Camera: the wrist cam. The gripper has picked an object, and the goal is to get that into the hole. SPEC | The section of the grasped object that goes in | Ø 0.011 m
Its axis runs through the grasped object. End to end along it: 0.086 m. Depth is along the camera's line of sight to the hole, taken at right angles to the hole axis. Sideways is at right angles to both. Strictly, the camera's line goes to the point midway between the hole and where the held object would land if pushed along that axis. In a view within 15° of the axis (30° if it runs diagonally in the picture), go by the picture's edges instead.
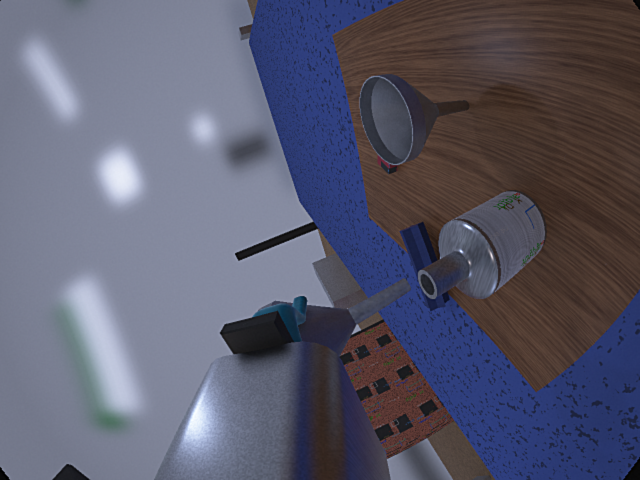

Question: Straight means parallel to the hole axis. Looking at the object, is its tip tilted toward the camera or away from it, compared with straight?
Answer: toward
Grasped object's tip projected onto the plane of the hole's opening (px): (421, 276)
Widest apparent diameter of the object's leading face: 14 px
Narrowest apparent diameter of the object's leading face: 3 px
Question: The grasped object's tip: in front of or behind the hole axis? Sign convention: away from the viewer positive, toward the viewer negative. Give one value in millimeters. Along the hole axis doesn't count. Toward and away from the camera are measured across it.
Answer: 2.2
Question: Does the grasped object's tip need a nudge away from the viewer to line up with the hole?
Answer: No
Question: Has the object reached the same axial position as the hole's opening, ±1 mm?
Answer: No
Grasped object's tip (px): (407, 284)
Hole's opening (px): (427, 284)
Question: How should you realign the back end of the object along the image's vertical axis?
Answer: Tilt it up
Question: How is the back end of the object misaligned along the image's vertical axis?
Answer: Tilted down
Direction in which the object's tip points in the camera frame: [0.87, -0.48, 0.02]
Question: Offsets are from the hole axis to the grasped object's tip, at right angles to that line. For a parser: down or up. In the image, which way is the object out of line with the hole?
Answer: up
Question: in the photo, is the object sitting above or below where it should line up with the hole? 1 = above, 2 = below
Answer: 1
